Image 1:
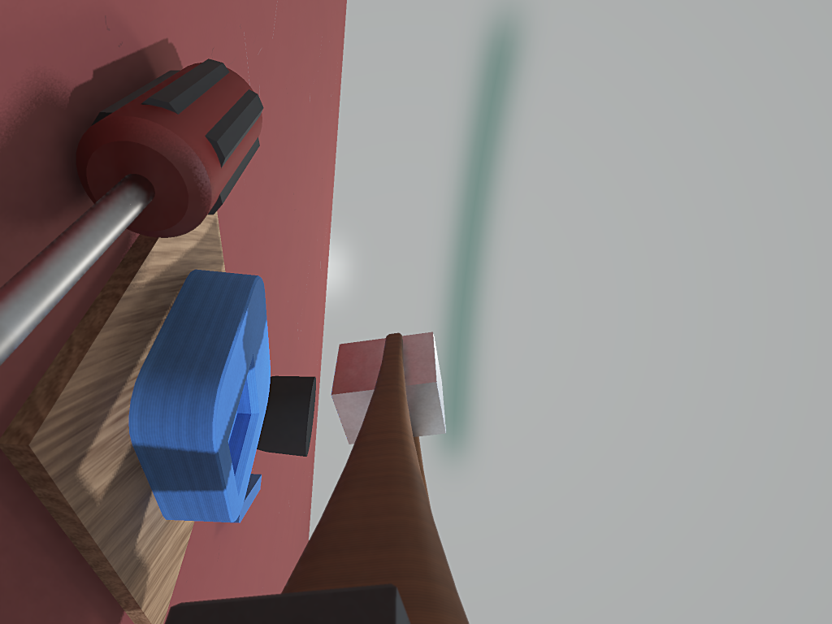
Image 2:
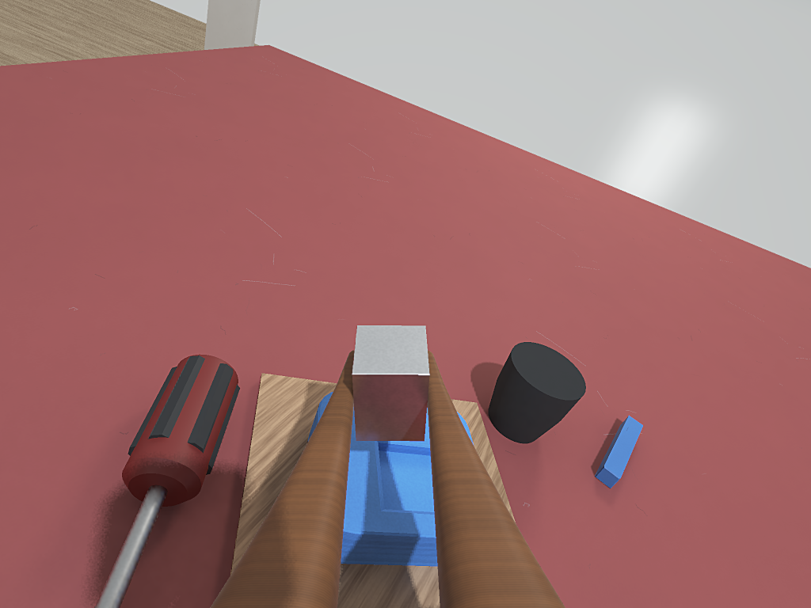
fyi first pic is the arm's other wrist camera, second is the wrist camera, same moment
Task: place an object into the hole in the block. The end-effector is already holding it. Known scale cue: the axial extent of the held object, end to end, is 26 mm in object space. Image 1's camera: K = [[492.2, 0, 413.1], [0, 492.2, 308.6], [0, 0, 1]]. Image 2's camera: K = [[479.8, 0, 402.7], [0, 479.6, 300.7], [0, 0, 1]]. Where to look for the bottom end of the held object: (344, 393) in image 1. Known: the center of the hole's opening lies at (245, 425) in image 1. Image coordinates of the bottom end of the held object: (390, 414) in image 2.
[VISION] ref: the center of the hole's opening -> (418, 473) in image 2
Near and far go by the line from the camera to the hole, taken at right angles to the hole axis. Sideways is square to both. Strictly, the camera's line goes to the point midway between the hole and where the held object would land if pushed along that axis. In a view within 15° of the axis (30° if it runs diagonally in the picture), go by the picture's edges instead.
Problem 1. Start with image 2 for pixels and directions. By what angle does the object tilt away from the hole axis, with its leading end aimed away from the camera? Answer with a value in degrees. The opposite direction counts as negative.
8
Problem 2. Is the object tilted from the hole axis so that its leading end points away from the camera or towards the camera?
away
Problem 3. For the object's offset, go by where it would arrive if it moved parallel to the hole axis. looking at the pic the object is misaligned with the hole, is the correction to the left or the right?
to the right
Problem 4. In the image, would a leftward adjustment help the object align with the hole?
No
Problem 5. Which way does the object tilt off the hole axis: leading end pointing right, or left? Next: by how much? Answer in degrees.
15° right
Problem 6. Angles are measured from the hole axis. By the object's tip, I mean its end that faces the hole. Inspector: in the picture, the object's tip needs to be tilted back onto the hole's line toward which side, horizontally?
Left
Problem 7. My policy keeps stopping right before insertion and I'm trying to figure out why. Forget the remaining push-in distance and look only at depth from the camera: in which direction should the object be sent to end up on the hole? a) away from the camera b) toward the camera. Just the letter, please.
a
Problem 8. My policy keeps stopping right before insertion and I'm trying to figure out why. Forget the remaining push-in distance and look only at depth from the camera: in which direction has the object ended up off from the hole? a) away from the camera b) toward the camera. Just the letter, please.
b
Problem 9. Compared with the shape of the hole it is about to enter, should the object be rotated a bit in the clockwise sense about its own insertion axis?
No
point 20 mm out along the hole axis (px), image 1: (316, 429)
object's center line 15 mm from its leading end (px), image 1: (399, 386)
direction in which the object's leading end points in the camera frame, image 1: [-0.99, 0.13, 0.08]
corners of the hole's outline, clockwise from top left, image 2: (379, 438), (444, 445), (459, 510), (386, 505)
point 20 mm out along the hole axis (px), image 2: (439, 435)
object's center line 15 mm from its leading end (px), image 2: (390, 377)
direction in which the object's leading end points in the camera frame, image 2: [-0.02, 0.81, 0.59]
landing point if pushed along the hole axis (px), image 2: (365, 469)
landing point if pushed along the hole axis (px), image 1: (240, 385)
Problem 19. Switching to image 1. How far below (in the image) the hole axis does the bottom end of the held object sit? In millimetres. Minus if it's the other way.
-10
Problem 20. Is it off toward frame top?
Yes
